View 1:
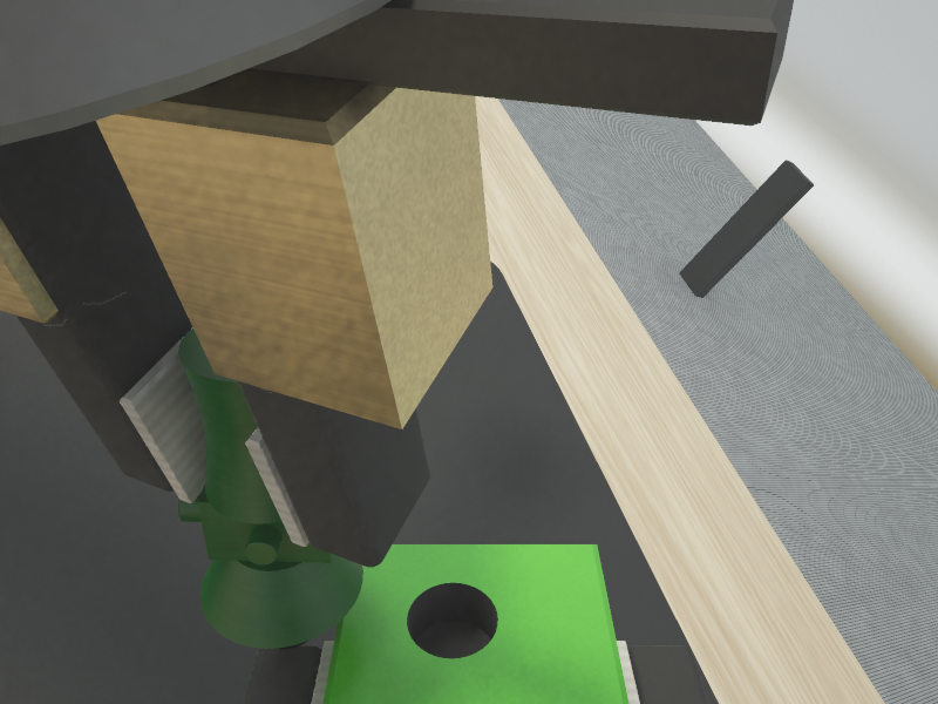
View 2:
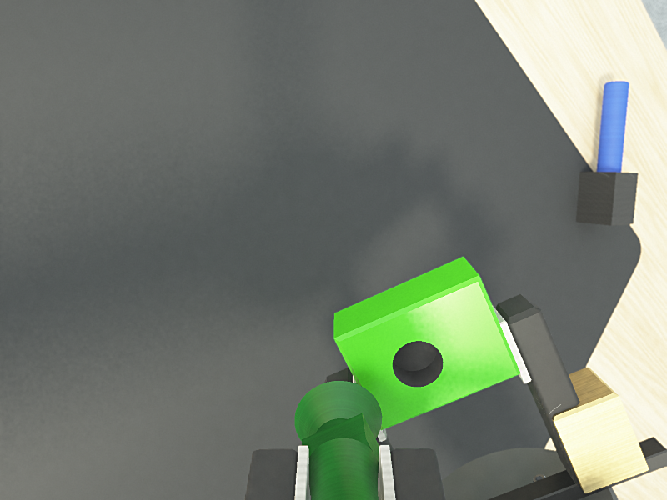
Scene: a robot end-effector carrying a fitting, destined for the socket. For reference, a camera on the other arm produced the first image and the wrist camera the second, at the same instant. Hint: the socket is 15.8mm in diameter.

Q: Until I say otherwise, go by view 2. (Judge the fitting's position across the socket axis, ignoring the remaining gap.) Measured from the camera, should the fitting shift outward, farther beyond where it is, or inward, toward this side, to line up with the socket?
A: Inward
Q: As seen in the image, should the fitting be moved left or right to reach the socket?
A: Right
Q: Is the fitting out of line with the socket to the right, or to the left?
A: left
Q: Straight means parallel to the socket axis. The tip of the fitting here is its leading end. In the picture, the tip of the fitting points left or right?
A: left
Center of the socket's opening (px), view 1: (452, 618)
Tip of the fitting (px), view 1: (289, 620)
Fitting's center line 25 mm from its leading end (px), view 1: (275, 514)
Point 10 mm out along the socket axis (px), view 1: (451, 578)
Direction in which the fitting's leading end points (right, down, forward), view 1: [-0.04, 0.85, 0.53]
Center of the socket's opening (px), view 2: (417, 364)
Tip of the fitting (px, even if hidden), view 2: (336, 401)
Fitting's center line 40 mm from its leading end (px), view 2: (344, 490)
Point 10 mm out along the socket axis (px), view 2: (422, 380)
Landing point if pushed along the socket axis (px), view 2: (336, 400)
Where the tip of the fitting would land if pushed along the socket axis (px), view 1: (289, 622)
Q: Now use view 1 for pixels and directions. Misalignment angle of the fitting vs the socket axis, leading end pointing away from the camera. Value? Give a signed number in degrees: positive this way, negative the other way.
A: 1
